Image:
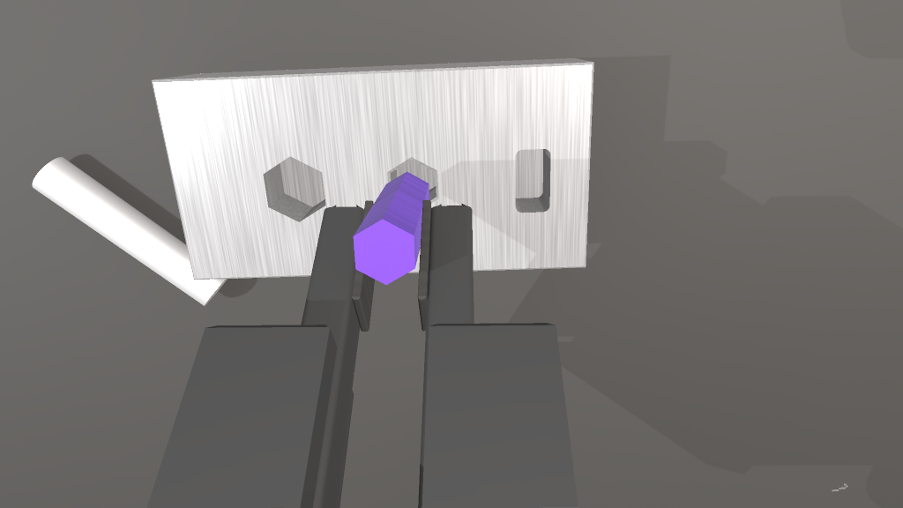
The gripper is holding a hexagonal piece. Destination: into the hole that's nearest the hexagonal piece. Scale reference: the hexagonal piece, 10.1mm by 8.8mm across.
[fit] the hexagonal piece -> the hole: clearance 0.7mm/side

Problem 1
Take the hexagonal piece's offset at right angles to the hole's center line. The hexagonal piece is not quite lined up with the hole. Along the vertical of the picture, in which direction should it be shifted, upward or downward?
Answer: Downward

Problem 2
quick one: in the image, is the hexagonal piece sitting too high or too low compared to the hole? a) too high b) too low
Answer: a

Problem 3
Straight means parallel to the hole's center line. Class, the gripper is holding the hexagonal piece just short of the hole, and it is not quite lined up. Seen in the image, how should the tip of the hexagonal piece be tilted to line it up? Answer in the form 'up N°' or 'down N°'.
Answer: up 2°

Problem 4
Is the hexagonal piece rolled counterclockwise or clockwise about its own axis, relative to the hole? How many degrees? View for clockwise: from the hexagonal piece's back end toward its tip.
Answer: 1° clockwise

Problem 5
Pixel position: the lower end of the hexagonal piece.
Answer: x=408, y=195

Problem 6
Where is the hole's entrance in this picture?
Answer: x=413, y=185

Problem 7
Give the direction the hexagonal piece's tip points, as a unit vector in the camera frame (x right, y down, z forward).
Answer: [0.02, -0.32, 0.95]

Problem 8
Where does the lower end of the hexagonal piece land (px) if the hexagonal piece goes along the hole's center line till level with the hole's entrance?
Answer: x=412, y=182

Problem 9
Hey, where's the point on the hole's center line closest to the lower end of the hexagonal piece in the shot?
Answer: x=408, y=199
